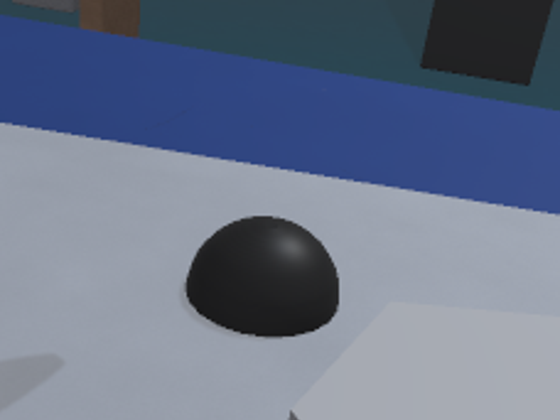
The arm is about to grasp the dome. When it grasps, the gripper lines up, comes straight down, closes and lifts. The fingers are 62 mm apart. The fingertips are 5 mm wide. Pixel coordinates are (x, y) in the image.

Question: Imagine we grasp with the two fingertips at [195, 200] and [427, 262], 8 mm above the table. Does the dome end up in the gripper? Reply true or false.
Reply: false
